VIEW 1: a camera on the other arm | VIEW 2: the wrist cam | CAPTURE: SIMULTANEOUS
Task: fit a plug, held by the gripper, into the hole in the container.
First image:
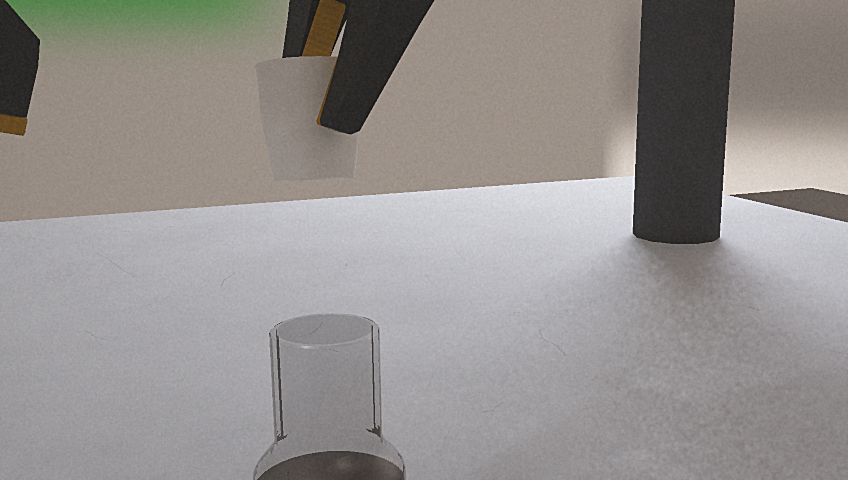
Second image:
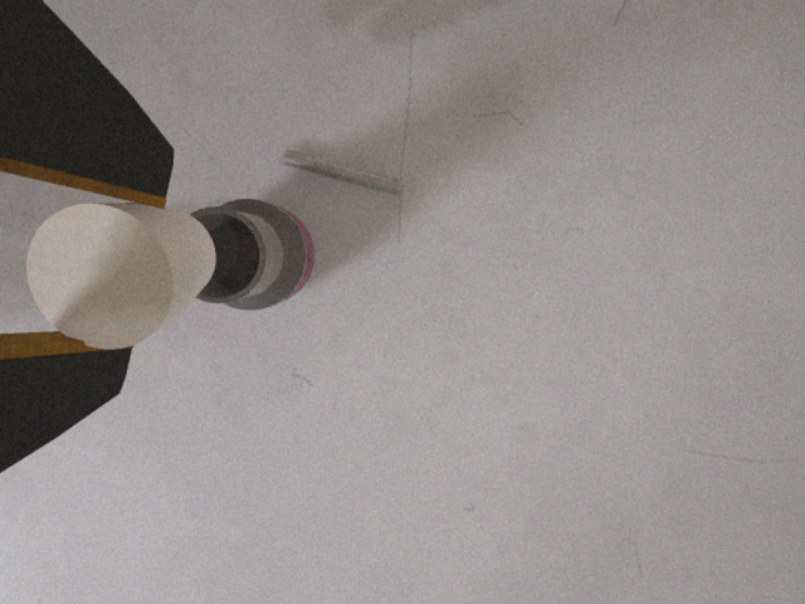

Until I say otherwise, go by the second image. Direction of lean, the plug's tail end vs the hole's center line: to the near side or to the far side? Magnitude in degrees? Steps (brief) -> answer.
Leading end at (171, 254)
20 mm back along its center line: (113, 273)
If it were straight, that would be at (121, 254)
The difference has a component of 10.0 px to the far side
At about 6.71 px/mm, that's 10.0 / 6.71 = 1.5 mm
Its tail end leans asin(1.5 / 20) = 4° that way, so its leading end points to the near side
Final answer: Far side, 4 degrees

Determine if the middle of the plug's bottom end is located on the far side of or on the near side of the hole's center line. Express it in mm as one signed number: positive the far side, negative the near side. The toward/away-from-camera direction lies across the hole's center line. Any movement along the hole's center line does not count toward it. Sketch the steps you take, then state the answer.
The second image: leading end at (171, 254), hole at (216, 255)
The first image: leading end at (314, 179), hole at (324, 328)
Let g be the gap along the axis, d the offset away from the second image's camera, and s the offset downward in the second image
s ≈ -0.4 mm
In the second image it looks 8.0 mm out along the axis: 0.28 g + 0.96 d = 8.0
In the first image it looks 31.1 mm out along the axis: 0.95 g + 0.17 d + 0.26 s = 31.1
Solving: g = 33.1 mm, d = -1.3 mm
Final answer: -1.3

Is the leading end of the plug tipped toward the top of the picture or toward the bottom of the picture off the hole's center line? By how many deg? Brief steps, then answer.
Leading end at (171, 254)
20 mm back along its center line: (113, 273)
If it were straight, that would be at (121, 254)
The difference has a component of 19.2 px toward the bottom of the picture
At about 6.63 px/mm, that's 19.2 / 6.63 = 2.9 mm
Its tail end leans asin(2.9 / 20) = 8° that way, so its leading end points toward the top of the picture
Final answer: Up, 8 degrees
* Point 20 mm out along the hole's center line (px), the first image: (321, 238)
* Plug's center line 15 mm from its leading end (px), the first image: (310, 106)
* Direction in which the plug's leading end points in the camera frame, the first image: [0.05, 1.00, 0.06]
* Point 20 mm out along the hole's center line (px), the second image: (188, 256)
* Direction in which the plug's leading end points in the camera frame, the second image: [0.04, -0.23, 0.97]
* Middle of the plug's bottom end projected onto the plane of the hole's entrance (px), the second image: (222, 253)
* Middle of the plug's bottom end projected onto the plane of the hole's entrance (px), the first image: (320, 330)

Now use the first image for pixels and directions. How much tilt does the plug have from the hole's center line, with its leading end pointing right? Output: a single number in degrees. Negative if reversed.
1
